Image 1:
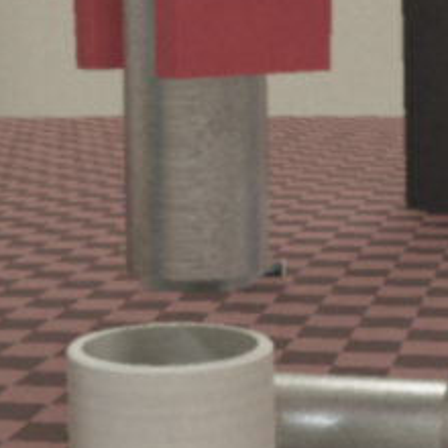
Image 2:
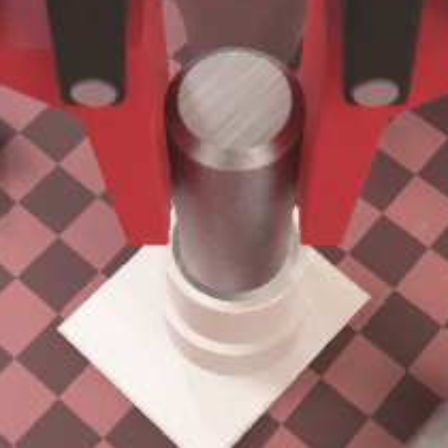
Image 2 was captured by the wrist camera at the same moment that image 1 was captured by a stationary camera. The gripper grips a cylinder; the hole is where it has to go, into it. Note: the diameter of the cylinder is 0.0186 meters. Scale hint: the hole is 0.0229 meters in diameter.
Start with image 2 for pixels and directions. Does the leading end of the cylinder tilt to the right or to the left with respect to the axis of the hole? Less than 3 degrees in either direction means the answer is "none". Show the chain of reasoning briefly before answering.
Leading end at (234, 245)
30 mm back along its center line: (234, 166)
If it were straight, that would be at (234, 164)
The difference has a component of 0.3 px to the right
At about 6.89 px/mm, that's 0.3 / 6.89 = 0.0 mm
Its rear end leans asin(0.0 / 30) = 0° that way
Final answer: none
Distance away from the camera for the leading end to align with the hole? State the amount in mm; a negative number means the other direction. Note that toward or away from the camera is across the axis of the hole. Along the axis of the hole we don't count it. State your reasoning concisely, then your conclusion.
Image 2: leading end at (234, 245), hole at (235, 241)
Image 1: leading end at (197, 282), hole at (170, 344)
Let g be the gap along the axis, d the offset away from image 2's camera, and s the offset to the right in image 2
s ≈ -0.2 mm
In image 2 it looks -0.8 mm out along the axis: 0.4 g + 0.92 d = -0.8
In image 1 it looks 7.8 mm out along the axis: 0.97 g - 0.1 d + 0.2 s = 7.8
Solving: g = 7.6 mm, d = -4.2 mm
Final answer: 4.2
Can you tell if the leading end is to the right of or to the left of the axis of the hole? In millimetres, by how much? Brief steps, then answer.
Leading end at (234, 245), hole at (235, 241)
Gap along the axis ≈ 7.6 mm
Pushed straight in, it lands at (234, 262)
Its miss has a component of 1.0 px to the left
Scale that way ≈ 5.61 px/mm
Offset = 1.0 / 5.61 = 0.2 mm
Final answer: 0.2 mm left
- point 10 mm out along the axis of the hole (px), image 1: (168, 267)
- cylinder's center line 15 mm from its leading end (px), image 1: (196, 166)
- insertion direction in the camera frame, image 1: [0.02, 1.00, 0.03]
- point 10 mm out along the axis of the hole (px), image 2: (235, 218)
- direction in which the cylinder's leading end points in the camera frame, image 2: [0.00, 0.45, 0.89]
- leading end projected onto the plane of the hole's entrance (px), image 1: (199, 340)
